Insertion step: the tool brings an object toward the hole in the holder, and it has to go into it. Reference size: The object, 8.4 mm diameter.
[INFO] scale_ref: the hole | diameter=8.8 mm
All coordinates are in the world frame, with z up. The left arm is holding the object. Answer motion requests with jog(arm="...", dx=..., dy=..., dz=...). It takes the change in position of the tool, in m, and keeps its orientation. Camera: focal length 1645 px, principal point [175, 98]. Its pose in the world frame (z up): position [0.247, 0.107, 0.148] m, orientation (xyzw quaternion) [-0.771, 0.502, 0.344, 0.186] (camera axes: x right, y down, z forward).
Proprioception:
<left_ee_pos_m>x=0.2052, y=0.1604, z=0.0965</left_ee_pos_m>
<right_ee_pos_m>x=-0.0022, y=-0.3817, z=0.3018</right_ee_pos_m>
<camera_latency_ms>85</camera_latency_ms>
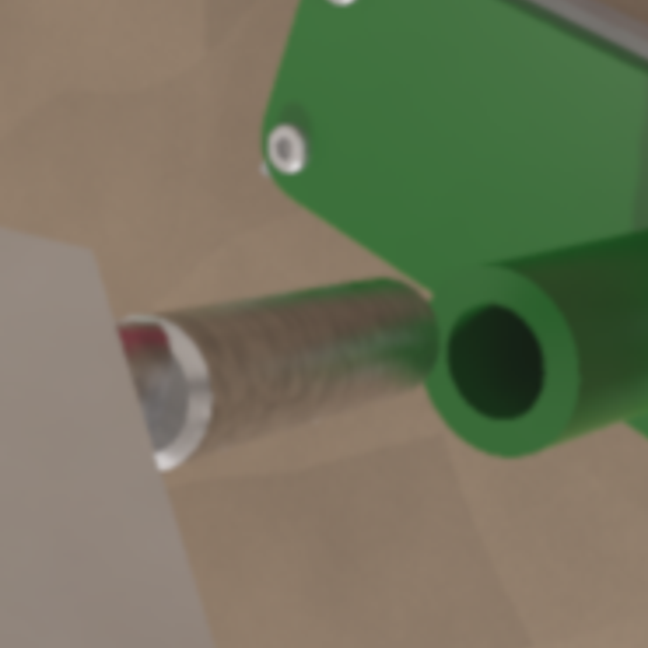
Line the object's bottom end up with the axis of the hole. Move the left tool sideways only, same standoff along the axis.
jog(arm="left", dx=-0.0024, dy=-0.0029, dz=0.0000)
